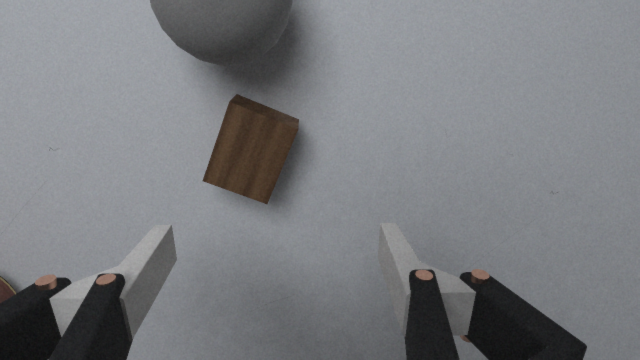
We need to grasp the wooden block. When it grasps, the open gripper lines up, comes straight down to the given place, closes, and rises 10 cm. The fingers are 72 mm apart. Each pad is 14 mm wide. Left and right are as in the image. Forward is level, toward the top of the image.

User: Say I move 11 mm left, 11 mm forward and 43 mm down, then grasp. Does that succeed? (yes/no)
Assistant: yes

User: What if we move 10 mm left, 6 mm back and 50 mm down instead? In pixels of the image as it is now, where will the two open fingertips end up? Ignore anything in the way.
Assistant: (188, 198) and (339, 197)

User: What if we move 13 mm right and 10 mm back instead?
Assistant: (214, 266) and (412, 264)
